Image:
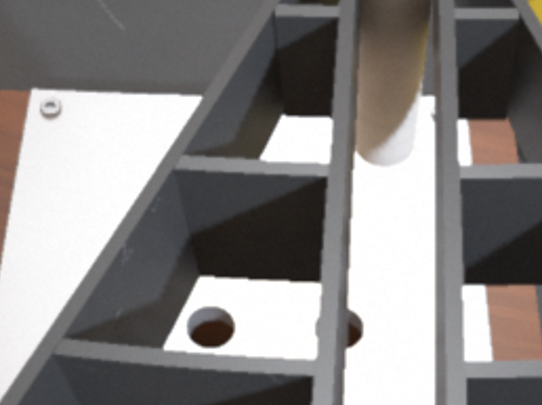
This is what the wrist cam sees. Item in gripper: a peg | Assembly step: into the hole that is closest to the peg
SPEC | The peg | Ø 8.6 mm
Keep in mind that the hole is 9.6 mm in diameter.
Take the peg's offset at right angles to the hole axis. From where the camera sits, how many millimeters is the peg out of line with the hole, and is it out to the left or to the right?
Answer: 5 mm, to the right
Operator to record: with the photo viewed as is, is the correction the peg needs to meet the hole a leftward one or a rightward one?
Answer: Leftward
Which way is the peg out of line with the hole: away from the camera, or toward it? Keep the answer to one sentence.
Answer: It is out of line toward the camera.
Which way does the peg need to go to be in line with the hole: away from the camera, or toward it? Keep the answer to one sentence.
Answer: It needs to go away from the camera.
